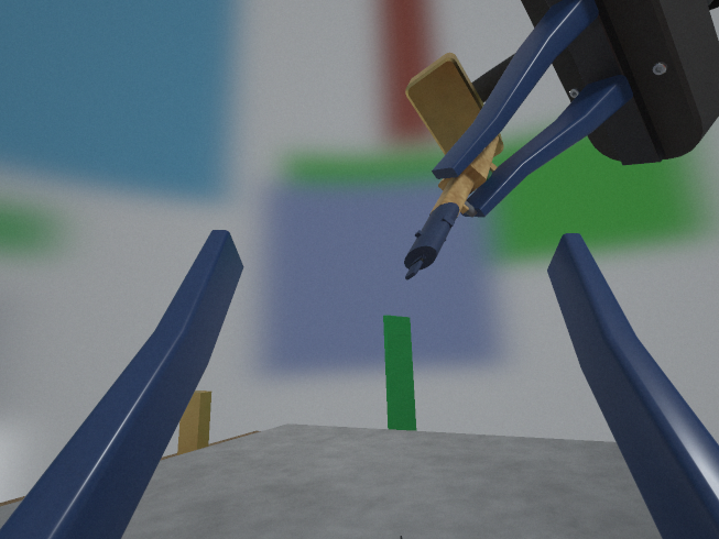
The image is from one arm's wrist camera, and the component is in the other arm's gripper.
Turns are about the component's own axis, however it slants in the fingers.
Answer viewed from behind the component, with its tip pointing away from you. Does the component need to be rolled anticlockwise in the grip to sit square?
Yes
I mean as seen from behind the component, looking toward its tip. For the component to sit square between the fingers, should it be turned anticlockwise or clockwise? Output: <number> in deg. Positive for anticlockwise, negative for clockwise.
17.7
